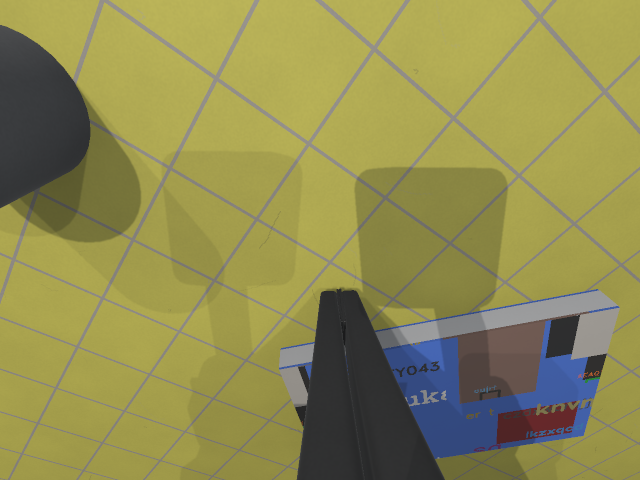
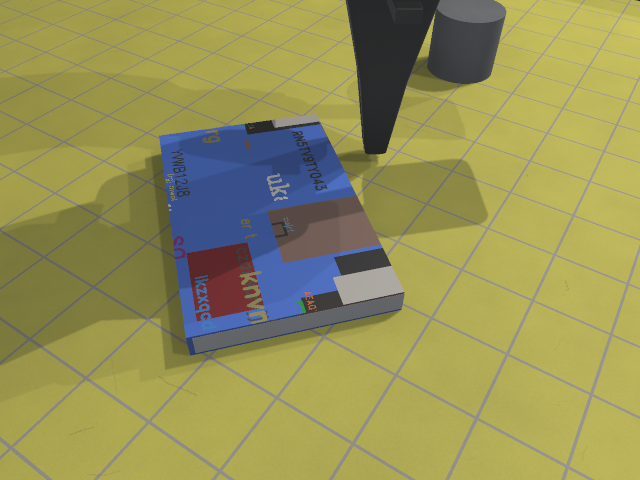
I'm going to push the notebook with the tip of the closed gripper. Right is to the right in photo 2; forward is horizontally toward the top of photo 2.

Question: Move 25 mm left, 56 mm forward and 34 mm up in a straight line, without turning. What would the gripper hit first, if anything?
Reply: Nothing
